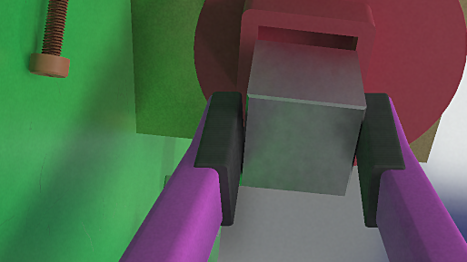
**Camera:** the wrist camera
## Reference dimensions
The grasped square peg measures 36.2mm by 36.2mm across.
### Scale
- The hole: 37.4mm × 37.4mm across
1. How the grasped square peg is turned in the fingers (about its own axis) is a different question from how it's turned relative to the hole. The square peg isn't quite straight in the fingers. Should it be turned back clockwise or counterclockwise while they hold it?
It should be turned back counterclockwise, 6.6 degrees.

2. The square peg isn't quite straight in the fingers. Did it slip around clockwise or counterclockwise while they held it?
It slipped around clockwise, 6.6 degrees.
